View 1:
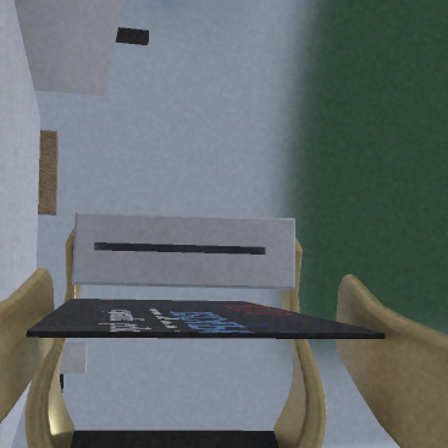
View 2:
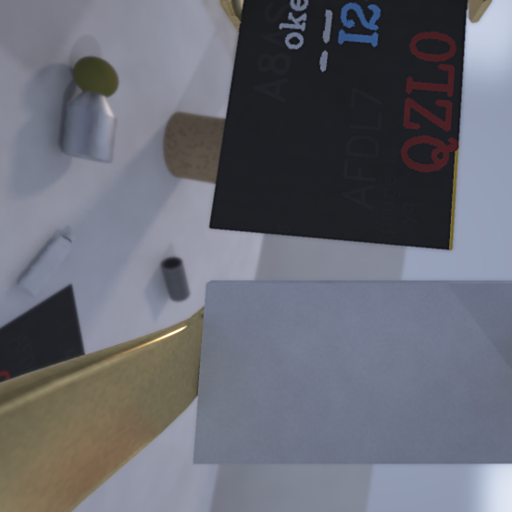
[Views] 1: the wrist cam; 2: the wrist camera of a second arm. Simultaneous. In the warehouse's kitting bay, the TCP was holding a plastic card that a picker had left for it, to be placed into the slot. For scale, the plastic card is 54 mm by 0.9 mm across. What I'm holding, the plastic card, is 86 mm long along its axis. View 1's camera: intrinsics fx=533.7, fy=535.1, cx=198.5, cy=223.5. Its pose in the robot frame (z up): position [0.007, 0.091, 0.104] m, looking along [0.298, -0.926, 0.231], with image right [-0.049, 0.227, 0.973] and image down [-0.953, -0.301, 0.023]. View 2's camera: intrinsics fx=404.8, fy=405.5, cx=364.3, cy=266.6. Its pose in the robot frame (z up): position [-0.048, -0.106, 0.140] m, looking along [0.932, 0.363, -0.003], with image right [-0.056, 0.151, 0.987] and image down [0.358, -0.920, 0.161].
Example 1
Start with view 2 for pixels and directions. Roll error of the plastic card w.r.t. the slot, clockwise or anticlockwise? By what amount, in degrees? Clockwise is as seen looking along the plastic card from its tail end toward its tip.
0°

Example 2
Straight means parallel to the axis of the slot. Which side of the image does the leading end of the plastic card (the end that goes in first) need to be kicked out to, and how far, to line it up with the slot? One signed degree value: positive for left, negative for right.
-5°

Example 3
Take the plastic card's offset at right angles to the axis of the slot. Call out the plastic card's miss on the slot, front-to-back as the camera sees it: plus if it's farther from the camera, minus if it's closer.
-17 mm

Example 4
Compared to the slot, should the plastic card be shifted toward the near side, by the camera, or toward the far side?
Toward the far side, 17 mm.

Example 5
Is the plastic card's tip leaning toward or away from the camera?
It's leaning away from the camera.
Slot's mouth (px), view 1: (180, 248)
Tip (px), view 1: (161, 301)
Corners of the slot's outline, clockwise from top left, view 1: (94, 242), (265, 247), (265, 254), (94, 250)
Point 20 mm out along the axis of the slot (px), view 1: (183, 243)
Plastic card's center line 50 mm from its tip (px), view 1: (184, 315)
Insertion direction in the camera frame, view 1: [-0.08, 0.12, 0.99]
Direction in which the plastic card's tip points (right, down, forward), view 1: [-0.17, 0.08, 0.98]
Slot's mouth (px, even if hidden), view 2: (357, 286)
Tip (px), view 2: (330, 239)
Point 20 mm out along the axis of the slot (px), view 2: (357, 212)
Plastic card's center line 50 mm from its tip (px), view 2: (352, 35)
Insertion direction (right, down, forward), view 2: [0.00, 0.98, -0.18]
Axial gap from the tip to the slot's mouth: 8 mm
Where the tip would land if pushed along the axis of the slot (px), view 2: (329, 276)
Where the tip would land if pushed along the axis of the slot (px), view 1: (161, 300)

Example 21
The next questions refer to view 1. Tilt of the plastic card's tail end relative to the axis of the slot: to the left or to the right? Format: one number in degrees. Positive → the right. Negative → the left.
5

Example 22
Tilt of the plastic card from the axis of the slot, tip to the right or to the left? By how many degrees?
Left, 5°
